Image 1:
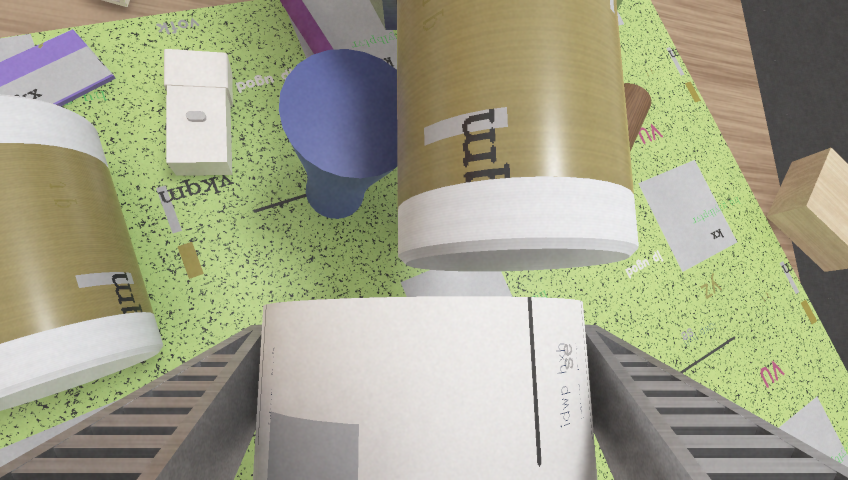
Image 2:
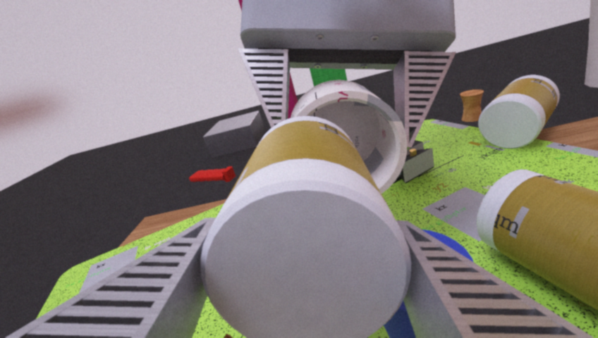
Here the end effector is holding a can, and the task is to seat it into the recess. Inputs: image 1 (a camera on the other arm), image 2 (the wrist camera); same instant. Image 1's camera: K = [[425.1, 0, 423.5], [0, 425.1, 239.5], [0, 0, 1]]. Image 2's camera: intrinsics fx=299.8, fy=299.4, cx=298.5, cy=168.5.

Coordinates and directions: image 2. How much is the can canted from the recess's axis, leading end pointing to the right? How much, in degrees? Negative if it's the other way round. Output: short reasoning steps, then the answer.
Leading end at [305, 167]
50 mm back along its center line: [305, 207]
If it were straight, that would be at [305, 211]
The difference has a component of 1.1 px to the right
At about 2.34 px/mm, that's 1.1 / 2.34 = 0.5 mm
Its tail end leans asin(0.5 / 50) = 1° that way, so its leading end points to the left
Answer: -1

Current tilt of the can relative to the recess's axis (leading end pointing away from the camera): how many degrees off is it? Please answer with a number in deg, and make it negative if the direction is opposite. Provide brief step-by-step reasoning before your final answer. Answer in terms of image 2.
Leading end at [305, 167]
50 mm back along its center line: [305, 207]
If it were straight, that would be at [305, 211]
The difference has a component of 4.2 px nearer to the camera
At about 2.06 px/mm, that's 4.2 / 2.06 = 2.0 mm
Its tail end leans asin(2.0 / 50) = 2° that way, so its leading end points further from the camera
Answer: +2
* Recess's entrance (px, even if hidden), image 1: [423, 306]
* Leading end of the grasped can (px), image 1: [512, 262]
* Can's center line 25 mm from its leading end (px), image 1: [508, 172]
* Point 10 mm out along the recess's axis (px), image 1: [422, 266]
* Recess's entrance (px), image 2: [345, 153]
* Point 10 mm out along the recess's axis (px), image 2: [347, 158]
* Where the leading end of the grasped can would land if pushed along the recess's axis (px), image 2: [305, 160]
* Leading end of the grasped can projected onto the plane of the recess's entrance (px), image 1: [514, 305]
